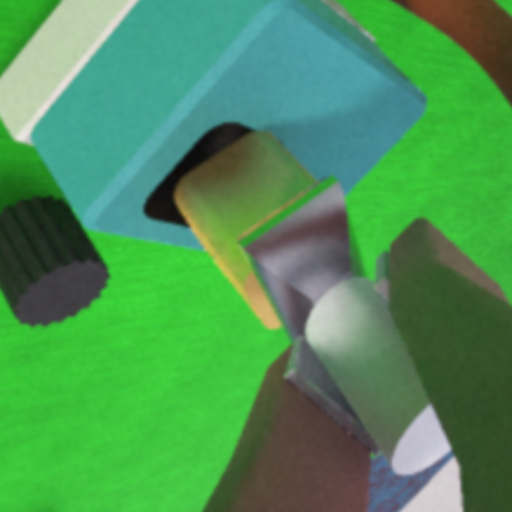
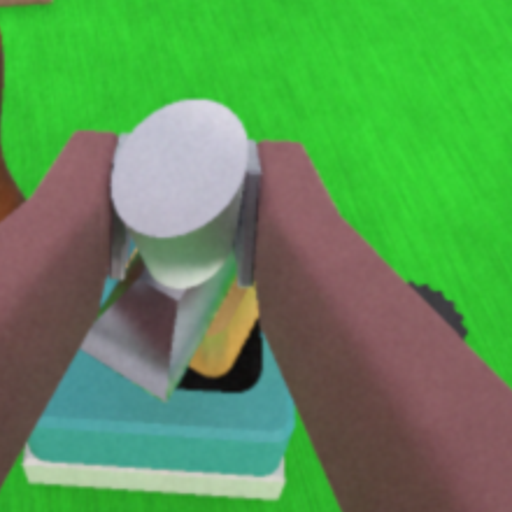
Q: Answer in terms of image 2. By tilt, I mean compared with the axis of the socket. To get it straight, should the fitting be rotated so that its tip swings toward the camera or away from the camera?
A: Toward the camera
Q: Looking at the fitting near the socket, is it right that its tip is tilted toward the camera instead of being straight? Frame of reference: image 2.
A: No
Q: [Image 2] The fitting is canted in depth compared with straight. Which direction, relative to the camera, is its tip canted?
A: Away from the camera
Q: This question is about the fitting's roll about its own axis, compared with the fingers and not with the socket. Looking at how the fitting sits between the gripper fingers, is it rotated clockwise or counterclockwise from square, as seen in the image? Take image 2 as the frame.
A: Clockwise
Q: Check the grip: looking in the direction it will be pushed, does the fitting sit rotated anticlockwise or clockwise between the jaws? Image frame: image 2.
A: It sits rotated clockwise between the jaws.
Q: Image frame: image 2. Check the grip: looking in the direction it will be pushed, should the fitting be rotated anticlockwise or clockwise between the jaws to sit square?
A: It should be rotated anticlockwise between the jaws.
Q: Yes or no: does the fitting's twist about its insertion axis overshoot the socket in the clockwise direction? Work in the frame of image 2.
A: Yes
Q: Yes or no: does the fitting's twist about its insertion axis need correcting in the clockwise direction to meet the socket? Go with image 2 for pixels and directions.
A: No
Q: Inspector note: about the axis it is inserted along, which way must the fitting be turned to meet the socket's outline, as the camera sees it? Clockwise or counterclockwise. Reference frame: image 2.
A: counterclockwise
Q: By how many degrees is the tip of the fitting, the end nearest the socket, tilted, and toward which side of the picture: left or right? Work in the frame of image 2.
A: 5° to the right
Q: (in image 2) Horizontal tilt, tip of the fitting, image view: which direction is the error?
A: Right
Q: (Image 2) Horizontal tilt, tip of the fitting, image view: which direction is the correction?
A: Left
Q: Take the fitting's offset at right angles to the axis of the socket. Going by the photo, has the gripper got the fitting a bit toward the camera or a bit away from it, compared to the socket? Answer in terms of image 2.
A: A bit away from the camera, 3.2 mm.
